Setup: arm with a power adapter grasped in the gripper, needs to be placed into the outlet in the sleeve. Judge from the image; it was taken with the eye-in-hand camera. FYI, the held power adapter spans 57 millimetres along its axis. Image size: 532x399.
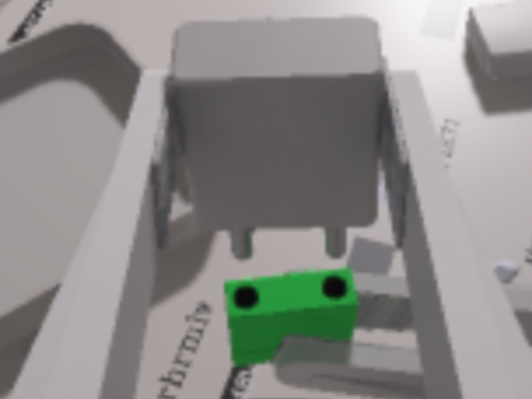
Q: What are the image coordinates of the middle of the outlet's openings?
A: (290, 292)

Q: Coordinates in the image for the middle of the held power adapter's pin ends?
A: (289, 252)

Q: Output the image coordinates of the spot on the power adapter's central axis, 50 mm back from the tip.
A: (277, 79)

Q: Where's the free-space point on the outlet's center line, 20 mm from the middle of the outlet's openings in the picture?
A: (291, 249)

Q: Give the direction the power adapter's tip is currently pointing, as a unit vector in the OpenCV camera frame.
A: [0.06, 0.72, 0.69]

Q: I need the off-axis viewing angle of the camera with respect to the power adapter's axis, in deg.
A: 35°

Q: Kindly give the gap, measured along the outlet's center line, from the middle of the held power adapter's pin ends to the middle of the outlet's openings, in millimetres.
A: 12.5 mm

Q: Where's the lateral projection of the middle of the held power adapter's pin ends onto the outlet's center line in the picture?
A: (290, 266)

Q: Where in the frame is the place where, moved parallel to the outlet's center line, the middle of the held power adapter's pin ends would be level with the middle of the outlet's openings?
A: (288, 278)

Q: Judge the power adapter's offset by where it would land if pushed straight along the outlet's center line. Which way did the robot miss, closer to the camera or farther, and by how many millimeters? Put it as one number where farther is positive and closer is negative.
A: +3.1 mm

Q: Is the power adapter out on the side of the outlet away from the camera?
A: Yes

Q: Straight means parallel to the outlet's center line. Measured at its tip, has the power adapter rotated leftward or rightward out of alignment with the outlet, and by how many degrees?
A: Rightward, 3°

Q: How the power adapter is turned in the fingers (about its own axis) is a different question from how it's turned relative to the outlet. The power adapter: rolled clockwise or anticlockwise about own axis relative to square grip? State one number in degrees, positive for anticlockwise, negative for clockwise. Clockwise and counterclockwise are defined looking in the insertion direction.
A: 0

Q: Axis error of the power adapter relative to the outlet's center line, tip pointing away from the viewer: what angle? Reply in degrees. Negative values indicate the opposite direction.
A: -8

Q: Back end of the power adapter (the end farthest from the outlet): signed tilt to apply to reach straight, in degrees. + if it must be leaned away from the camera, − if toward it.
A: -8°

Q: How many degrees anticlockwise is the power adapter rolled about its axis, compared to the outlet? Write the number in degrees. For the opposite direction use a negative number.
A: -7
